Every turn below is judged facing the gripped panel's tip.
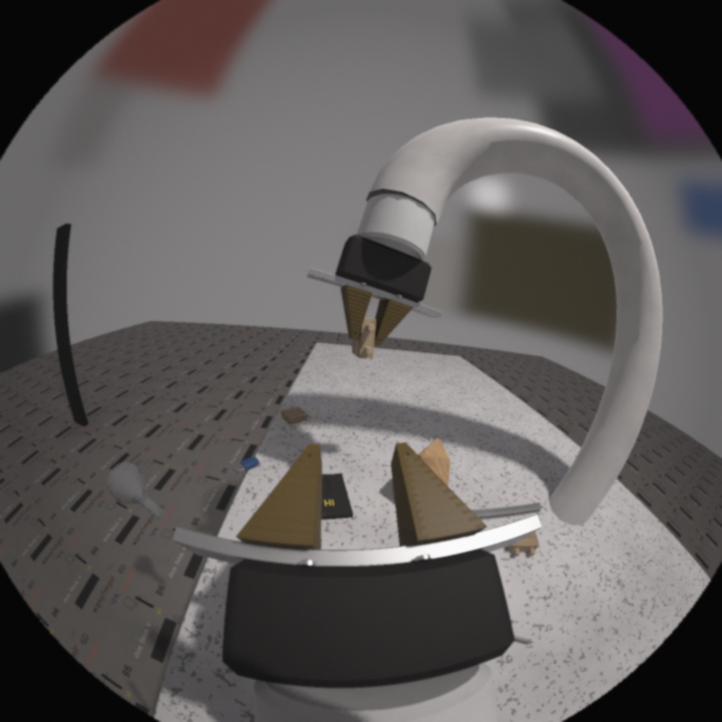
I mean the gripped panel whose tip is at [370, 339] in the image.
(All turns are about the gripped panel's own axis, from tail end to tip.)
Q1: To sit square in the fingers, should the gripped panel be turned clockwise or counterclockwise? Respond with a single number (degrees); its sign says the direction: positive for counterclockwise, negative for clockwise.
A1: -12
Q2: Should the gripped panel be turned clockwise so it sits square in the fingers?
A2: Yes
